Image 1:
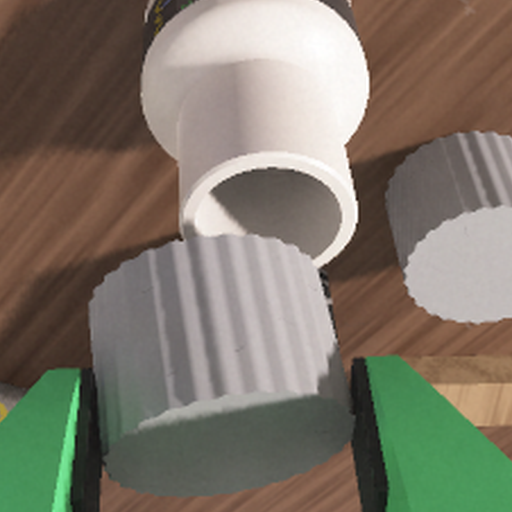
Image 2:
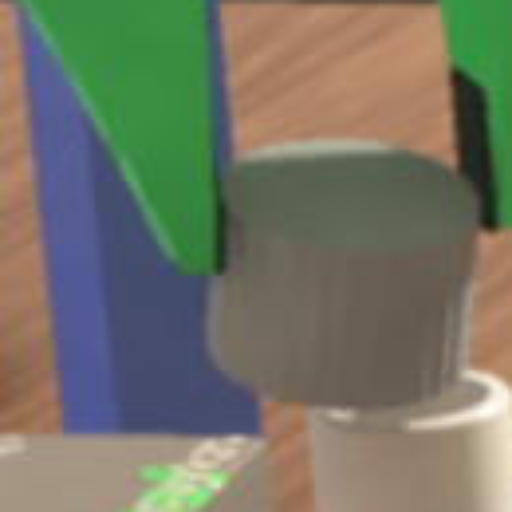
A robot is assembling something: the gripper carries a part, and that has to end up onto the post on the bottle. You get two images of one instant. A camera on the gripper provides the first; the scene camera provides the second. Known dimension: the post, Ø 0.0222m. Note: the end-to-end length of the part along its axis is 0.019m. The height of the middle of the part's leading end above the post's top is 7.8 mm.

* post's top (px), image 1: (268, 222)
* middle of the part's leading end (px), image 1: (204, 298)
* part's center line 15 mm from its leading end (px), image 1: (225, 416)
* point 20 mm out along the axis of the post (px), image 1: (282, 352)
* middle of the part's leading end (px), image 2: (336, 351)
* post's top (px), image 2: (408, 398)
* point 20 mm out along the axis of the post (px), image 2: (391, 221)
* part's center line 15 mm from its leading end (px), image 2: (347, 225)
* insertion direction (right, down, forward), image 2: [0.11, 0.96, 0.24]
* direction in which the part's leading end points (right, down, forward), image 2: [-0.05, 0.90, 0.43]
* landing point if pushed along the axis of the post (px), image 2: (343, 421)
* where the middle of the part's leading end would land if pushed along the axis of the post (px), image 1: (203, 251)
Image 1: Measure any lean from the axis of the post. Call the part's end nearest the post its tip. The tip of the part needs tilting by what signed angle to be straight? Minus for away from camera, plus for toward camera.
-12°
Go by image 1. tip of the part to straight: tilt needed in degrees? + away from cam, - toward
+12°
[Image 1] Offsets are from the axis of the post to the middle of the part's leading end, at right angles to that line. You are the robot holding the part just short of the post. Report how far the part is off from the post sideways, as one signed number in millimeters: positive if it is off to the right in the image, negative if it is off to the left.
-8 mm
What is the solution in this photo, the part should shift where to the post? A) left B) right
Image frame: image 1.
B
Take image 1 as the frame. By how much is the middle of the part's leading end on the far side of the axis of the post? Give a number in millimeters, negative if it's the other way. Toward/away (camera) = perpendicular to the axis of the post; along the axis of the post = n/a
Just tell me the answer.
4
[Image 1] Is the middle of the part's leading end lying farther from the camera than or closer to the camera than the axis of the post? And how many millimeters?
farther, 4 mm
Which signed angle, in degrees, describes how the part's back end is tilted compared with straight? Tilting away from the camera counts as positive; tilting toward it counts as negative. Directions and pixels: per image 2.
-11°
